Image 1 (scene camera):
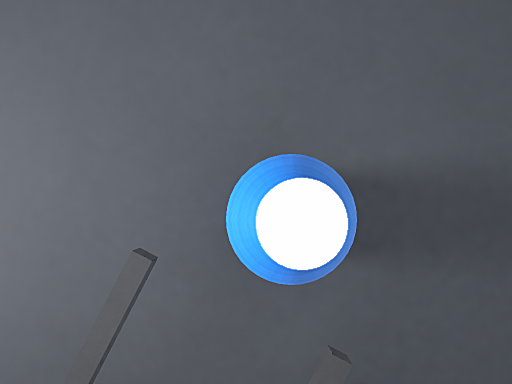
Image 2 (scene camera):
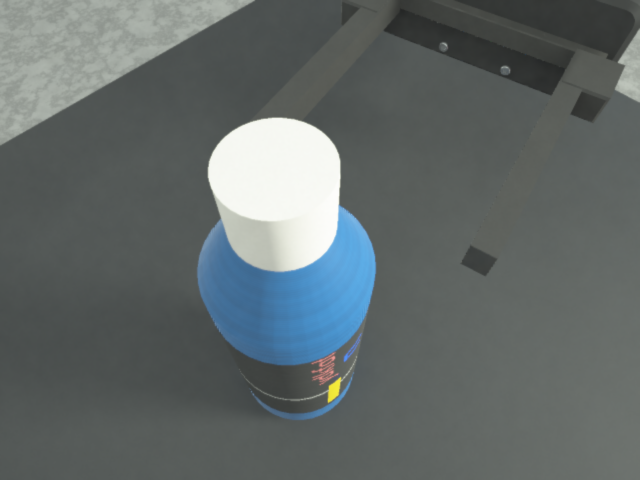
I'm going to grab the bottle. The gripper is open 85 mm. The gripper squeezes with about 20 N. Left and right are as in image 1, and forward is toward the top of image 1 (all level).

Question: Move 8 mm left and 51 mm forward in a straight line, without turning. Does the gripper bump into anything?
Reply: Yes.
